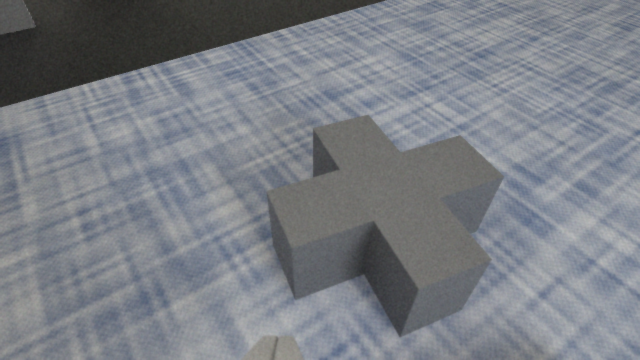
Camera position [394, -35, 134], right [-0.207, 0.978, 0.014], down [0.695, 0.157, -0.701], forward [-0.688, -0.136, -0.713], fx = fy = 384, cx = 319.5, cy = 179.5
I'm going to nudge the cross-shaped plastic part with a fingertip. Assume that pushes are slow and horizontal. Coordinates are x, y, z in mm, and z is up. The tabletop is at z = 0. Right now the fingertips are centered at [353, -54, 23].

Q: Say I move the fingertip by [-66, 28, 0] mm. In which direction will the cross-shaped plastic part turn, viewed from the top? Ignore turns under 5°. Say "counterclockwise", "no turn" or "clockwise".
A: no turn
